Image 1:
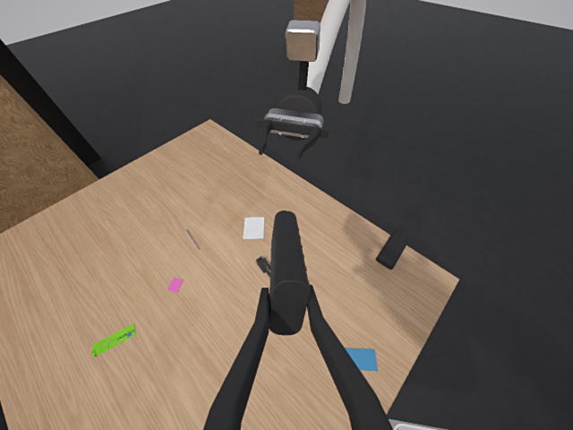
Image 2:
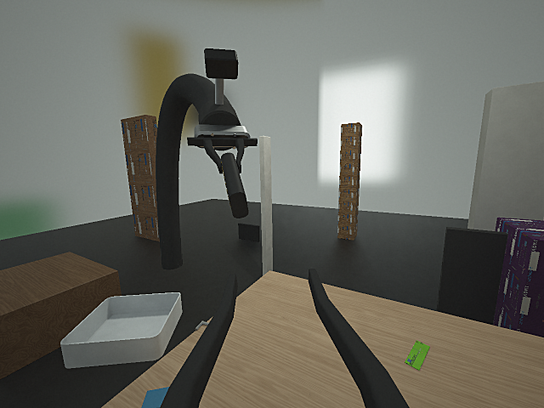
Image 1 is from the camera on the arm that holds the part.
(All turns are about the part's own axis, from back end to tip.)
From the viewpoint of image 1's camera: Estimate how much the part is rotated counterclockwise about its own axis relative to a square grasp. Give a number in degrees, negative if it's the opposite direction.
-11
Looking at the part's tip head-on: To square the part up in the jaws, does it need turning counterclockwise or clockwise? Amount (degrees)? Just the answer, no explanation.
Clockwise, 11°
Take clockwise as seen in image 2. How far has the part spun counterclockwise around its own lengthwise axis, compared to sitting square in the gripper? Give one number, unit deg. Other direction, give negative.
11
